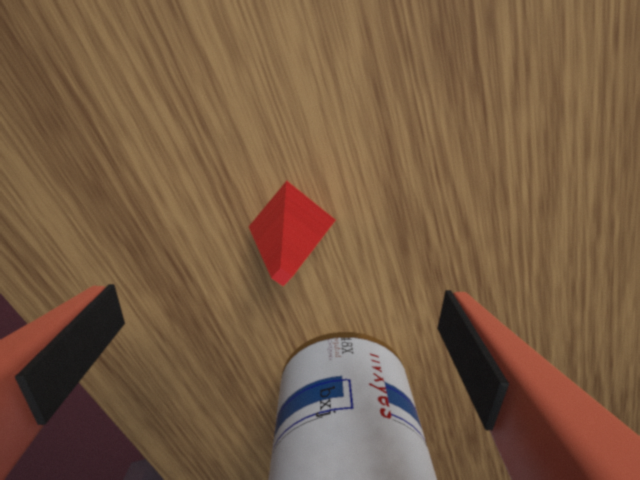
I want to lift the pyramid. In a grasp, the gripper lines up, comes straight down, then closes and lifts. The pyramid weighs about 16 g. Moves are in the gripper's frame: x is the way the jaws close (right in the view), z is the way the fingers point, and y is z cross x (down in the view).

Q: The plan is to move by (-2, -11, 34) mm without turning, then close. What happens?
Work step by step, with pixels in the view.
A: Open fingertips: (156, 226) and (413, 231)
Their height above the table: 32 mm
Way in: clear.
The fingers overlap it by 17 mm from their tips.
They meet a corner or a slope.
That's too steep for friction to hold.
Answer: It slips out as the fingers close.

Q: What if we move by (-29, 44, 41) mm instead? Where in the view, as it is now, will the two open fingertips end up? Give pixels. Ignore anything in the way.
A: (125, 327) and (333, 331)

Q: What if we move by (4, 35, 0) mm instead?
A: (156, 386) and (436, 390)
